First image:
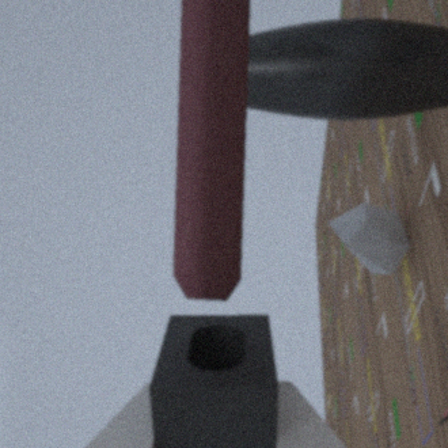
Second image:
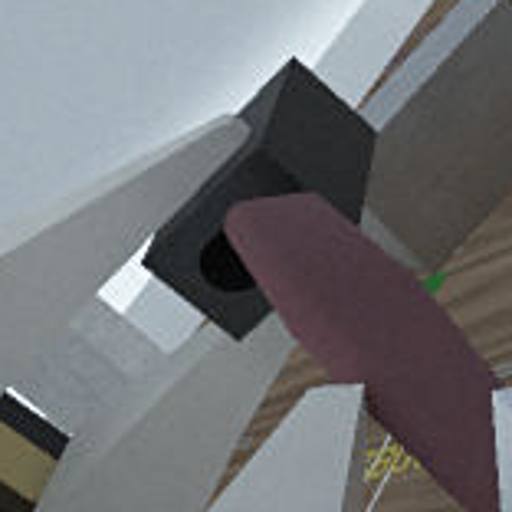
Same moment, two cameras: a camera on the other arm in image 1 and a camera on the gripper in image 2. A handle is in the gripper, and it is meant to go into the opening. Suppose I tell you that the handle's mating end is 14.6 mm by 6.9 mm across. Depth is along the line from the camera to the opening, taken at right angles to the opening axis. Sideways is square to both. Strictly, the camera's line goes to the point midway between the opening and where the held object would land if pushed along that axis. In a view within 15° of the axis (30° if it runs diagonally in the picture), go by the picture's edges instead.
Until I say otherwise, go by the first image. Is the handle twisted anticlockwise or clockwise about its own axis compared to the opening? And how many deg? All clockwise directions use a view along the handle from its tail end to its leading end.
Clockwise, 42.3 deg
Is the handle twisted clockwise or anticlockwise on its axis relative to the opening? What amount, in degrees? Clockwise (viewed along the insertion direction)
Clockwise, 42.3 deg
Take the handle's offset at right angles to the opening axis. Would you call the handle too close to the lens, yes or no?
No
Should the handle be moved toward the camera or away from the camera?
toward the camera
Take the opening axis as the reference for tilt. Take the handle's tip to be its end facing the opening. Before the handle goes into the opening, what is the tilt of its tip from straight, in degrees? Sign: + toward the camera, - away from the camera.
+23.5°
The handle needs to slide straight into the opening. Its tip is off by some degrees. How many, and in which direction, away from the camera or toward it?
23.5 degrees, toward the camera.
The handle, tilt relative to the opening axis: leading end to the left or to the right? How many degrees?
Left, 3.5 deg
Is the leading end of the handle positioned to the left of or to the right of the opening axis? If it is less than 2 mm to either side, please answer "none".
none
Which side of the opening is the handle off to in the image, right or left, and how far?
Left, 1.5 mm
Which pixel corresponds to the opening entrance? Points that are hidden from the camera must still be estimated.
[217, 346]
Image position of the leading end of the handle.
[207, 300]
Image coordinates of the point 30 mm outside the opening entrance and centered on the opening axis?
[212, 162]
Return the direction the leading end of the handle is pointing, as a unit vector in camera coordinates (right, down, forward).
[-0.03, 1.00, 0.02]
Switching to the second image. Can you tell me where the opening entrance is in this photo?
[247, 248]
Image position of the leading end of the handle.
[273, 215]
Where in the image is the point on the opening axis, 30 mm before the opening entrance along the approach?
[209, 360]
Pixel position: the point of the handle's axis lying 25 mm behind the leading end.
[306, 252]
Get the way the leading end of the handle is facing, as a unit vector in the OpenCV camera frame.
[-0.30, -0.22, 0.93]
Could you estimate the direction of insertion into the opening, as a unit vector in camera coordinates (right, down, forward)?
[0.01, -0.49, 0.87]
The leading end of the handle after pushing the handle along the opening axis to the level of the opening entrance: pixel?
[278, 200]
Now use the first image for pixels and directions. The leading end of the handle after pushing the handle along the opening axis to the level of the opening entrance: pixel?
[208, 324]
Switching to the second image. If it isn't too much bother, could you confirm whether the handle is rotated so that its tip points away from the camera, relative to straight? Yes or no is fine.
Yes
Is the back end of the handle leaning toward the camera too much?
Yes
